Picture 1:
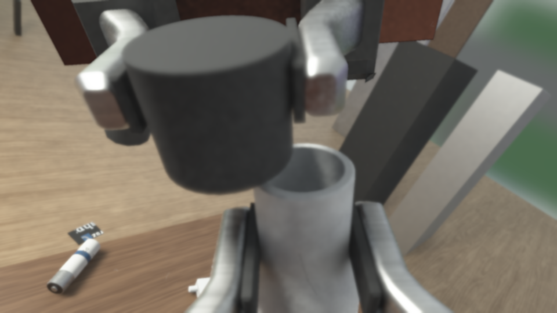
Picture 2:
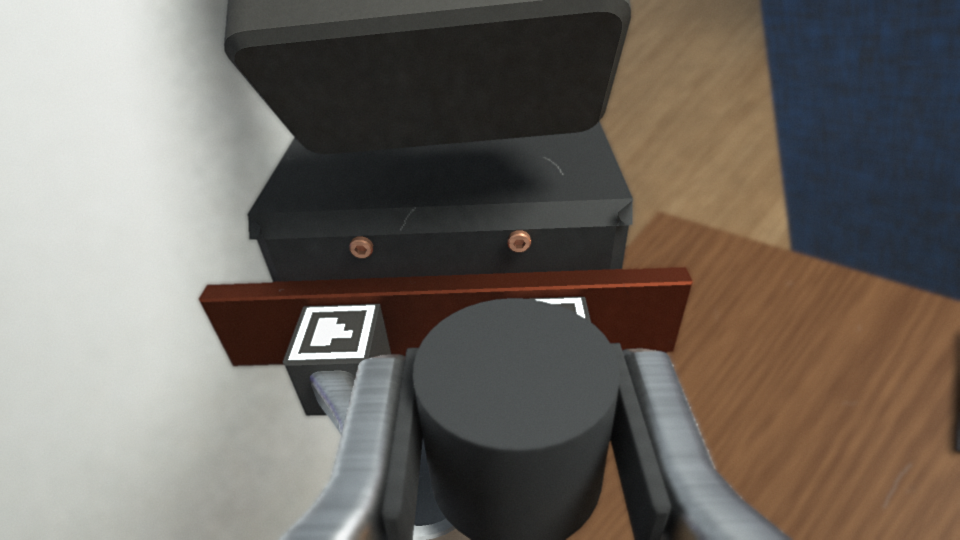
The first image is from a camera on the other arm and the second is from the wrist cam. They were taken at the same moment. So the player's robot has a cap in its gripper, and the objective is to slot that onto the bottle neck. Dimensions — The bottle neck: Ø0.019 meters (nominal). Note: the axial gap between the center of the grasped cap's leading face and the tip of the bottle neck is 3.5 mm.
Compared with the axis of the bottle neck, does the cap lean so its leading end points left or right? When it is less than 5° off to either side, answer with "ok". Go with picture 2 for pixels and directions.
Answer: ok
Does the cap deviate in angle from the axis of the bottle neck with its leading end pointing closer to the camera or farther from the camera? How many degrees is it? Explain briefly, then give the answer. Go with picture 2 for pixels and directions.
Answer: If it were straight, the cap would be seen about 25° from end-on
It's seen about 34° from end-on
Its rear end leans 34 - 25 = 9° farther from the camera, so its leading end points closer to the camera
=> 9° closer
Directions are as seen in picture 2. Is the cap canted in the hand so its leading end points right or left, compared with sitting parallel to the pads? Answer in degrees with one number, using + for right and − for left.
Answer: 1
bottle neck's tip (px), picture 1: (302, 167)
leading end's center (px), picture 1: (229, 149)
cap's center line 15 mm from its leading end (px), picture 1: (214, 73)
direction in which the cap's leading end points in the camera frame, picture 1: [0.05, 0.78, 0.63]
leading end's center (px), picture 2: (515, 466)
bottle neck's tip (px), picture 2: (423, 469)
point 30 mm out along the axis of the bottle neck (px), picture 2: (390, 341)
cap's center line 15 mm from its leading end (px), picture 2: (515, 393)
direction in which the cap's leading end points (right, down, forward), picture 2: [0.04, 0.81, 0.58]
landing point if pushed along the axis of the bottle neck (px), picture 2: (515, 477)
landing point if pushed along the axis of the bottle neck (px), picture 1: (232, 165)
